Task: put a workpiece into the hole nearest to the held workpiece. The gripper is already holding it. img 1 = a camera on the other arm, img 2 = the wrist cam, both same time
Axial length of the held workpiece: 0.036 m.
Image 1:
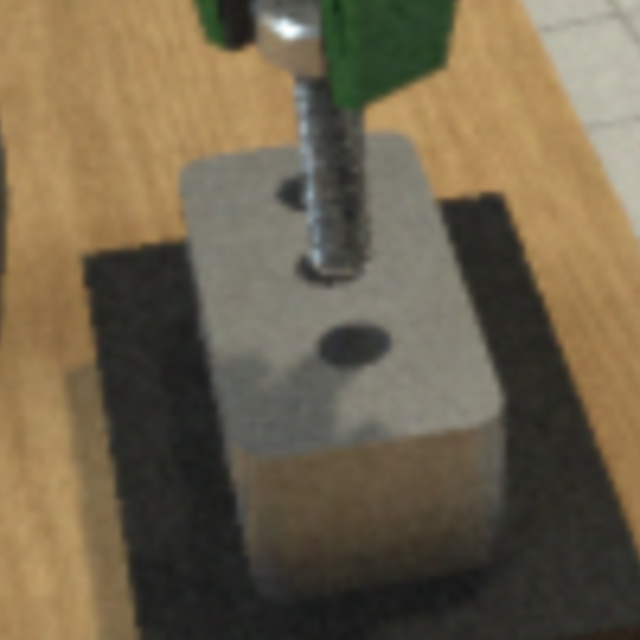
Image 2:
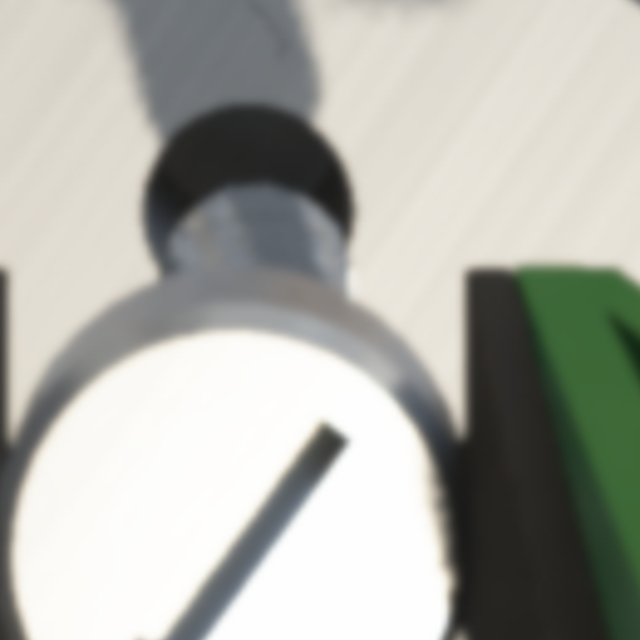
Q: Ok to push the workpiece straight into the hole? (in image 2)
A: Yes. It's lined up and straight, so slide it straight in.
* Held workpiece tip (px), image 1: [342, 258]
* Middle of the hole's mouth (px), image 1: [354, 345]
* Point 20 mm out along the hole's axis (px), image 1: [339, 210]
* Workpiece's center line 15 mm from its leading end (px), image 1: [333, 153]
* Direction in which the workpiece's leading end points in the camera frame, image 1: [0.01, 0.75, 0.67]
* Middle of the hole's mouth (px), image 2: [248, 211]
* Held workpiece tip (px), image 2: [257, 279]
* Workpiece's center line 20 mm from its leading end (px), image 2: [245, 415]
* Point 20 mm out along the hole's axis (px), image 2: [249, 324]
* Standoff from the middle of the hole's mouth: 12.9 mm
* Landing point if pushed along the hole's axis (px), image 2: [256, 210]
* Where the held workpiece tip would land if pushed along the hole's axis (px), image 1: [352, 344]
